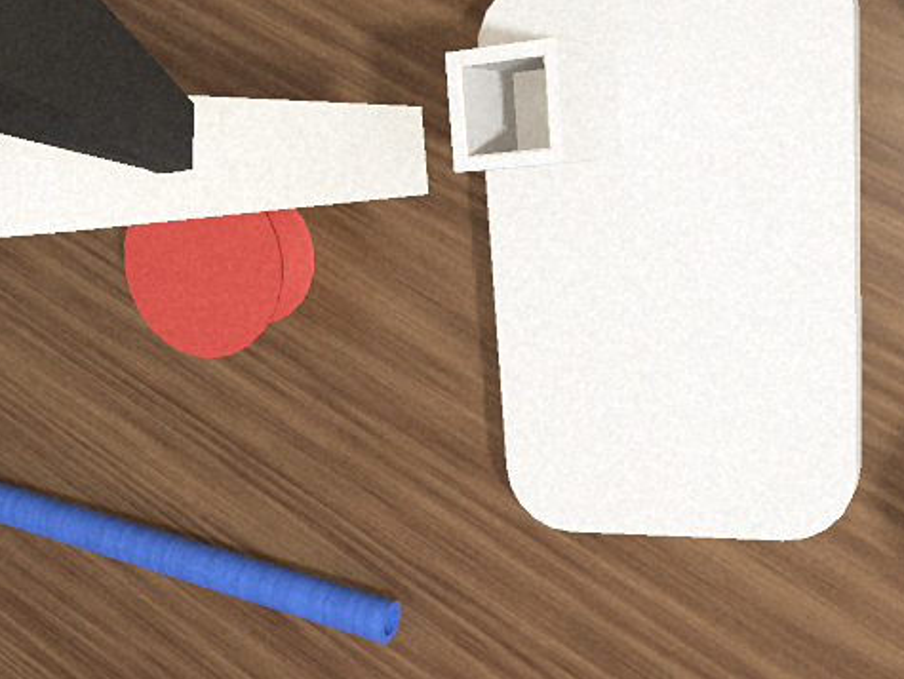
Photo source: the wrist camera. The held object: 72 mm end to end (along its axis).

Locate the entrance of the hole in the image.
[503, 106]
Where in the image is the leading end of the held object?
[386, 154]
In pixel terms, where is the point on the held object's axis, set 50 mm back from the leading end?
[163, 162]
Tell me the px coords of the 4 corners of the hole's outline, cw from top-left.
[459, 66], [542, 55], [548, 147], [466, 156]
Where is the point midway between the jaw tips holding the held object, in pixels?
[106, 146]
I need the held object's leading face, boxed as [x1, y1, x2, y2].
[345, 106, 428, 200]
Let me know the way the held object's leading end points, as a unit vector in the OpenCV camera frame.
[0.42, -0.24, 0.87]
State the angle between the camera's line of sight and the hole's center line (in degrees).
21°
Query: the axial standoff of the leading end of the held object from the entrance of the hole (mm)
7.5 mm
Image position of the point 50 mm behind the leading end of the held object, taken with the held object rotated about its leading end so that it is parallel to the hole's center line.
[160, 162]
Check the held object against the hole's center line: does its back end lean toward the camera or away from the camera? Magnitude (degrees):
0°
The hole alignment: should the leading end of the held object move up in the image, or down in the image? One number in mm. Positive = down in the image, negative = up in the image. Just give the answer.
-6.2
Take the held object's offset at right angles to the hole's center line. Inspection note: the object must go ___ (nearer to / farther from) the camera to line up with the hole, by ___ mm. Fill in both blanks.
Nearer to, 13.6 mm
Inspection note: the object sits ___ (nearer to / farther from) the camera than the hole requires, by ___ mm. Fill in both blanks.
Farther from, 13.6 mm
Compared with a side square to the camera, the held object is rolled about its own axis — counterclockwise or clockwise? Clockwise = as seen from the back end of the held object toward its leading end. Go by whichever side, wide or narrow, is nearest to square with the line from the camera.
counterclockwise
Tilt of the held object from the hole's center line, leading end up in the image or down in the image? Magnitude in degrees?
0°
